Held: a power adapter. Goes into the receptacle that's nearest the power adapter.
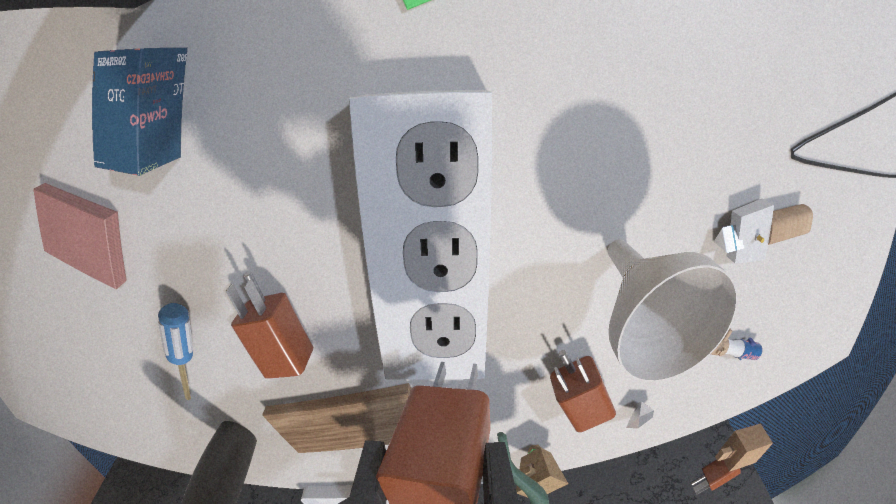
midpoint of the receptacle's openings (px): (443, 332)
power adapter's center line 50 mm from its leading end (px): (430, 485)
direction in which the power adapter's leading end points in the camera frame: [0.21, -0.43, 0.88]
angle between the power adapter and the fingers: 13°
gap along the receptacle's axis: 29.7 mm
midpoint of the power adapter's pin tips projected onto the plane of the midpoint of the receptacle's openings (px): (459, 331)
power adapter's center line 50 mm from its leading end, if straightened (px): (464, 488)
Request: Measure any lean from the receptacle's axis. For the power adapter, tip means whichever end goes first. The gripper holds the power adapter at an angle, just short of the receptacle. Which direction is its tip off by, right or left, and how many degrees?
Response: Right, 12 degrees
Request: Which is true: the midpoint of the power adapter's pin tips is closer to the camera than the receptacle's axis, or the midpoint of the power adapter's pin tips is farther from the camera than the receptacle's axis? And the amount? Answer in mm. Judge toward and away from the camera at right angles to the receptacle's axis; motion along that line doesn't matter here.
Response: closer, 0.6 mm
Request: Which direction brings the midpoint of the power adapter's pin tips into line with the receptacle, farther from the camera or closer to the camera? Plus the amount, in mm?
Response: farther, 0.6 mm
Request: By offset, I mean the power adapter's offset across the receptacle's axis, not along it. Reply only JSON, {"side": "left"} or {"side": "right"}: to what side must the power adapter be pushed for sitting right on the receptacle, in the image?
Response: {"side": "left"}
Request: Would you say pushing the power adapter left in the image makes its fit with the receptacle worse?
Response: No
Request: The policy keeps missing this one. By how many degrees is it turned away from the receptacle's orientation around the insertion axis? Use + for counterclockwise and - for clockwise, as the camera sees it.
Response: 5°
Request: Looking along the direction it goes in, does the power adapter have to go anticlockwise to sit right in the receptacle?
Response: No
